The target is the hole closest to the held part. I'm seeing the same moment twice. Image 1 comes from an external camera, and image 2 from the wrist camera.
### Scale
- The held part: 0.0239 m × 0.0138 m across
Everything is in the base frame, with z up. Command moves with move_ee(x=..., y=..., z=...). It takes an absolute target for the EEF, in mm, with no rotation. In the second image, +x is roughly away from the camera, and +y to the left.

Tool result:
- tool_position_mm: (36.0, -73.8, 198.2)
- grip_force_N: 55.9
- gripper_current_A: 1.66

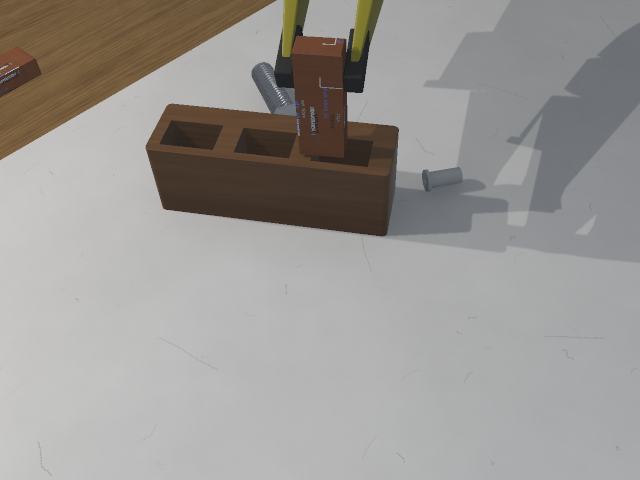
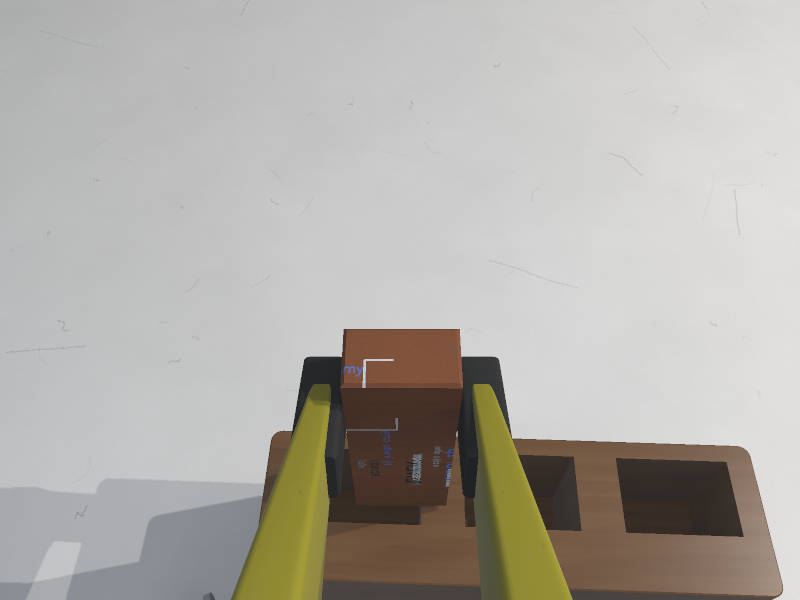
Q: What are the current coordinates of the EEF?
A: (36.0, -73.8, 198.2)
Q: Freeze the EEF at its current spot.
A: move_ee(x=36.0, y=-73.8, z=198.2)
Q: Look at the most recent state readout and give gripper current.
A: 1.66 A
